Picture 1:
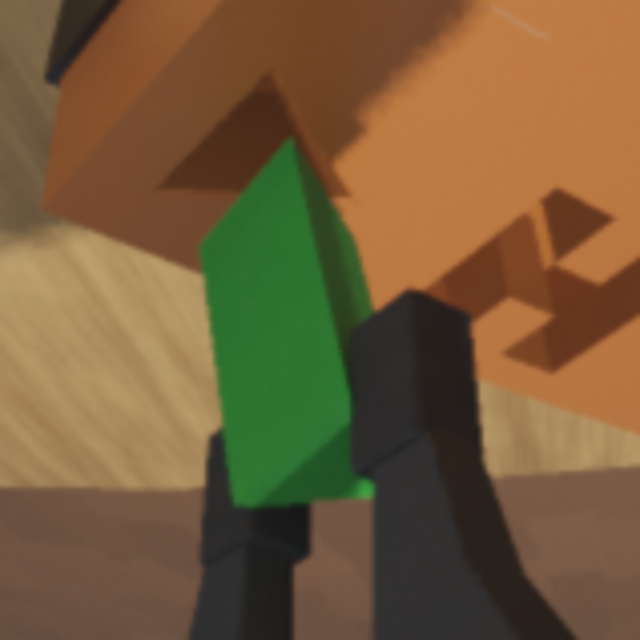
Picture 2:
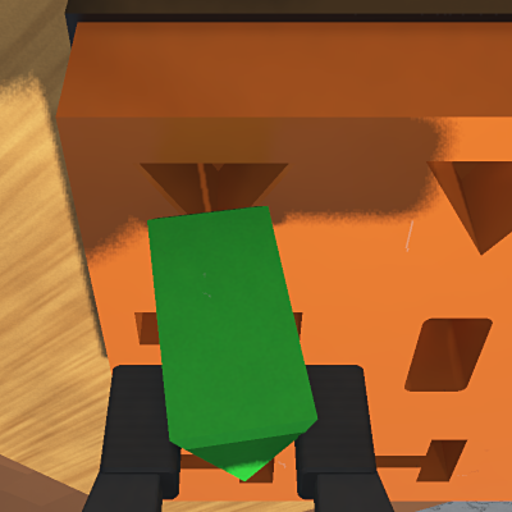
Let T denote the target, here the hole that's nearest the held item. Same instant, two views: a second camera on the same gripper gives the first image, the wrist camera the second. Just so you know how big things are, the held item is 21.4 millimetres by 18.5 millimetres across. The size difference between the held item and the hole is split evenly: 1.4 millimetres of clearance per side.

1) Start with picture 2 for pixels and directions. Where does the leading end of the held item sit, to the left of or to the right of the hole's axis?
left
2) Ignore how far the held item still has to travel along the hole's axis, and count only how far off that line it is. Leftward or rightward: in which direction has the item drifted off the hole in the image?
Leftward
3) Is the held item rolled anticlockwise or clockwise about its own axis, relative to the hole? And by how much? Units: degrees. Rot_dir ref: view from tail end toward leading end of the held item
0°
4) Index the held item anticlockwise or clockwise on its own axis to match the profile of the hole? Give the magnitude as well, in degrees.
0°
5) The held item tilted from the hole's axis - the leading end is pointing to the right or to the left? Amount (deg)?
left, 9°
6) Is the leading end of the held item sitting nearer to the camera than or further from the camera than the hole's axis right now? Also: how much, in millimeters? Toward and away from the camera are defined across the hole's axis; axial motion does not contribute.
further, 4.1 mm
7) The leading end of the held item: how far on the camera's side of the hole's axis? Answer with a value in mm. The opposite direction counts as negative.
-4.1
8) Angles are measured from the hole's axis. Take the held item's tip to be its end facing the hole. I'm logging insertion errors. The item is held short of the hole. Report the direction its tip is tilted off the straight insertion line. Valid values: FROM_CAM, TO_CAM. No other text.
TO_CAM
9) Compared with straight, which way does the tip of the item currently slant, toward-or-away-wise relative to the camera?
Toward the camera
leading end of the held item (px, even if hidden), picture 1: (280, 203)
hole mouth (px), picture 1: (260, 159)
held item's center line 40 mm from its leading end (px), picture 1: (333, 456)
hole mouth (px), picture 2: (214, 195)
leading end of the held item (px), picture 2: (208, 229)
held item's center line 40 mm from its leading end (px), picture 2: (242, 438)
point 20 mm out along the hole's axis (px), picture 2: (212, 285)
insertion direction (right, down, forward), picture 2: [0.00, -0.72, 0.69]
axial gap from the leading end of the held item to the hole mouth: 4.7 mm
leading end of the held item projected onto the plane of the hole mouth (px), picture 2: (208, 210)
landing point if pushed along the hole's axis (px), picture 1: (280, 176)
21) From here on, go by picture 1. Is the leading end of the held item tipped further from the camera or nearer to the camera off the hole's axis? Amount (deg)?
further, 6°
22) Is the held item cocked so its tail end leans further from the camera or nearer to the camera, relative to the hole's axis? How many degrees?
nearer, 6°
